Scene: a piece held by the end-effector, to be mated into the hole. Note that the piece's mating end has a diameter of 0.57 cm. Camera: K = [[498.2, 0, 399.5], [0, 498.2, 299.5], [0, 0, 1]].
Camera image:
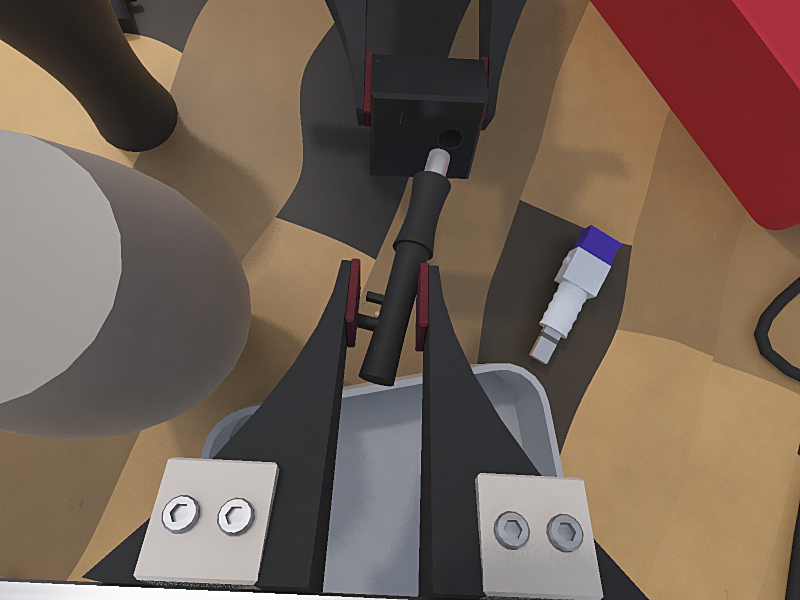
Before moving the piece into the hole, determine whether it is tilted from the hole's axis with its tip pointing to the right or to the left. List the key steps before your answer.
Tip at [439, 155]
50 mm back along its center line: [390, 327]
If it were straight, that would be at [450, 323]
The difference has a component of 61.1 px to the left
At about 4.47 px/mm, that's 61.1 / 4.47 = 13.7 mm
Its back end leans asin(13.7 / 50) = 16° that way, so its tip points to the right
So: Right

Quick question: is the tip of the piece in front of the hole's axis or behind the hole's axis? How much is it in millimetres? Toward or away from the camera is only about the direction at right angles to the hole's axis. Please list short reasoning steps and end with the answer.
Tip at [439, 155], hole at [450, 139]
Gap along the axis ≈ 6.5 mm
Pushed straight in, it lands at [438, 138]
Its miss has a component of 3.0 px toward the viewer
Scale that way ≈ 2.81 px/mm
Offset = 3.0 / 2.81 = 1.1 mm
So: In front, 1.1 mm

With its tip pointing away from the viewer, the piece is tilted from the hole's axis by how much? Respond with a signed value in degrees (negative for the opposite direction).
-5

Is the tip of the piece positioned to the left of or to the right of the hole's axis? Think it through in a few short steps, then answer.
Tip at [439, 155], hole at [450, 139]
Gap along the axis ≈ 6.5 mm
Pushed straight in, it lands at [438, 138]
Its miss has a component of 11.5 px to the left
Scale that way ≈ 3.69 px/mm
Offset = 11.5 / 3.69 = 3.1 mm
So: Left

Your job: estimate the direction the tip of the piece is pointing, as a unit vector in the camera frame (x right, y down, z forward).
[0.25, -0.90, 0.36]

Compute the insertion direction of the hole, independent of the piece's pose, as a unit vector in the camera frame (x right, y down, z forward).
[-0.01, -0.87, 0.49]
